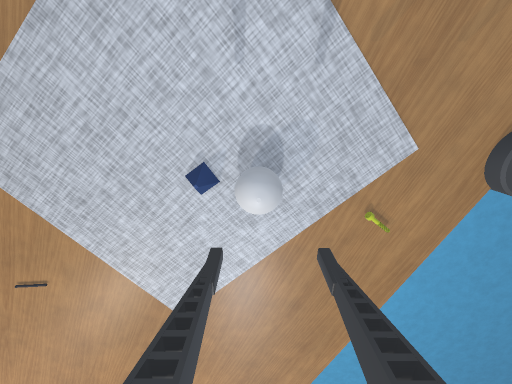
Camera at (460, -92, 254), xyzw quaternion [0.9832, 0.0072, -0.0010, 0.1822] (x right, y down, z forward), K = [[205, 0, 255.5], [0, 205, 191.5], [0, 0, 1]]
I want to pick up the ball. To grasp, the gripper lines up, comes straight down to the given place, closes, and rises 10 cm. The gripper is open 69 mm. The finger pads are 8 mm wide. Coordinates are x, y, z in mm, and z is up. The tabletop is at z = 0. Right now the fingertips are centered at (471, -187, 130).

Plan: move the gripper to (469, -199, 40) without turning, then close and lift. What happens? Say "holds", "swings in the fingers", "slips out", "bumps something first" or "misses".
slips out

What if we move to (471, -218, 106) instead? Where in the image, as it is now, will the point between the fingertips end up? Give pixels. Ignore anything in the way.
(267, 264)

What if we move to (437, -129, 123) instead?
(221, 173)

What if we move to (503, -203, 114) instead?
(306, 257)

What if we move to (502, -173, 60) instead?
(297, 199)

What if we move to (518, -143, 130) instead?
(344, 198)

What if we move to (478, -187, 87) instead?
(275, 223)

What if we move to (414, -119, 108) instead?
(192, 152)

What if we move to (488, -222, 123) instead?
(288, 281)
